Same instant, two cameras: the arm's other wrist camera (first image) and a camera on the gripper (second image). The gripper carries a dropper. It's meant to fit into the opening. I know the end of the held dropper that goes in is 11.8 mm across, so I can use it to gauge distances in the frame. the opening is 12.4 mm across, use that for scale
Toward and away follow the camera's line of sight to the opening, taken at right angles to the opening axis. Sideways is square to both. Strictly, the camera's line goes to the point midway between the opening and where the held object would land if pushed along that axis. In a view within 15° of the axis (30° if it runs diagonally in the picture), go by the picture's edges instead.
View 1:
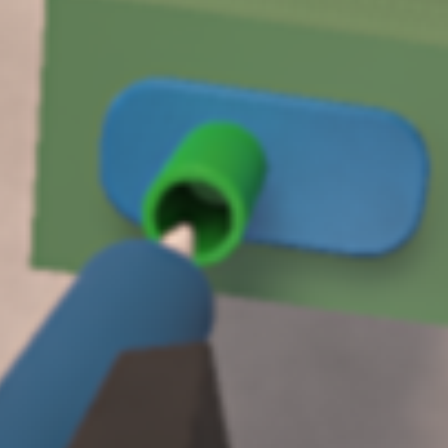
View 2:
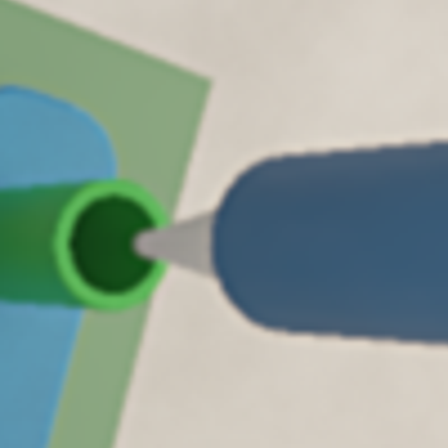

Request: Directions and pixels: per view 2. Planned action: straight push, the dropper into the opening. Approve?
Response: Yes. It's lined up and straight, so push it straight in.
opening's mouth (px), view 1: (193, 217)
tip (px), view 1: (184, 234)
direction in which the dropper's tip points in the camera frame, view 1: [0.01, -0.32, 0.95]
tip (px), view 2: (144, 244)
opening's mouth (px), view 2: (114, 244)
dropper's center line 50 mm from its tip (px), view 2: (385, 243)
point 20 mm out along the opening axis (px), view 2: (190, 244)
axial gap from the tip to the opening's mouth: 0.0087 m
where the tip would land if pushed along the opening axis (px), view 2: (113, 244)
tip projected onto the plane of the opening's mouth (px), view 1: (193, 218)
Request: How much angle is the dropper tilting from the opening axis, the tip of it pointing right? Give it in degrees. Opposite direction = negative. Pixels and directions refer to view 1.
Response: 0
